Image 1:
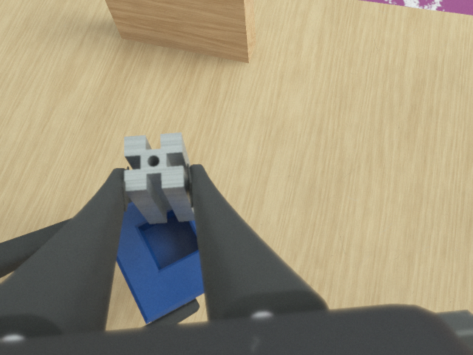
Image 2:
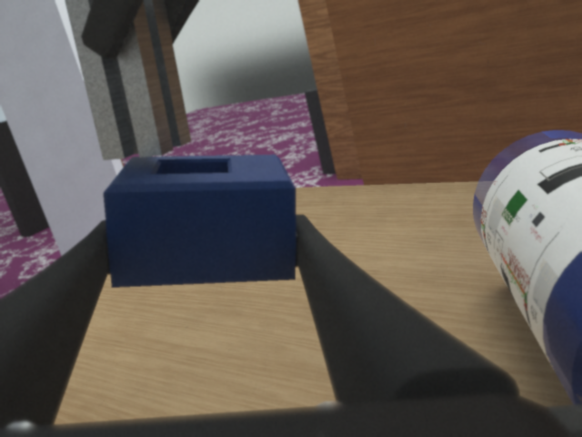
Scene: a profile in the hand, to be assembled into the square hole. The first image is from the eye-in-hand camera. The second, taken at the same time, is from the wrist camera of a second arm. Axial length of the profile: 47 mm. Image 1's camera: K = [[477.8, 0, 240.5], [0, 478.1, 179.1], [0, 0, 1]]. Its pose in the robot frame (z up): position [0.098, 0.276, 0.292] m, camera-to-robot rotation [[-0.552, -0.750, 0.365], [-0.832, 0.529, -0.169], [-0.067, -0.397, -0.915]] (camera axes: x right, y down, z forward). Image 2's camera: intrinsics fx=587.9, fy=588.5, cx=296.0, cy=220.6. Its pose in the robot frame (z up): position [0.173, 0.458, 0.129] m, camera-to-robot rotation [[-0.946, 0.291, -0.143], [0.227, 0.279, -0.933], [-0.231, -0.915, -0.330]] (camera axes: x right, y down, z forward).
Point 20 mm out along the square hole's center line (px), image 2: (190, 98)
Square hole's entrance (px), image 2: (193, 165)
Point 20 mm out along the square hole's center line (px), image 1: (166, 233)
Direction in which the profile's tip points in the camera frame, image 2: [0.14, 0.94, 0.30]
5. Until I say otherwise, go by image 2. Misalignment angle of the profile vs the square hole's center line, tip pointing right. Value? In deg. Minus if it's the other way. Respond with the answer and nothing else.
8
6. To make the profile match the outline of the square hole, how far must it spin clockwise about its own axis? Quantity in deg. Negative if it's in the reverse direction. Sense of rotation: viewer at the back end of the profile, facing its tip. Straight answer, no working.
-23
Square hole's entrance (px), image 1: (169, 237)
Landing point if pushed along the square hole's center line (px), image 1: (172, 201)
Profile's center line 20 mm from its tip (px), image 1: (165, 185)
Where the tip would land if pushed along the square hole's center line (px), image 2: (149, 161)
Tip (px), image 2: (148, 150)
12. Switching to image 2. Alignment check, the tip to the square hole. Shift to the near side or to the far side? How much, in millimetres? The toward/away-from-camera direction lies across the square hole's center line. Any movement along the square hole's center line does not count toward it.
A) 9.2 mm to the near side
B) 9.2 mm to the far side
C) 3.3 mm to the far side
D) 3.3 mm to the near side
A
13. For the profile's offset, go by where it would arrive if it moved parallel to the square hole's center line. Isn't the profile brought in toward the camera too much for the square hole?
No
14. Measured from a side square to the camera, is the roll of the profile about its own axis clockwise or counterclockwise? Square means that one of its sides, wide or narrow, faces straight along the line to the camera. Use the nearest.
Clockwise
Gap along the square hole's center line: 3.5 mm
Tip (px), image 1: (172, 199)
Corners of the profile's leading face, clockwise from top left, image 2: (103, 160), (137, 146), (191, 141), (161, 155)
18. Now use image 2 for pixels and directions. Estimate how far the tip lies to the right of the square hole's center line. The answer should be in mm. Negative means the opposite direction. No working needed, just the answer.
-13.0
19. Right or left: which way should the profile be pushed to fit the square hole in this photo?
It should be pushed to the right.
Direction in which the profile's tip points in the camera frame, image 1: [0.00, 0.32, 0.95]
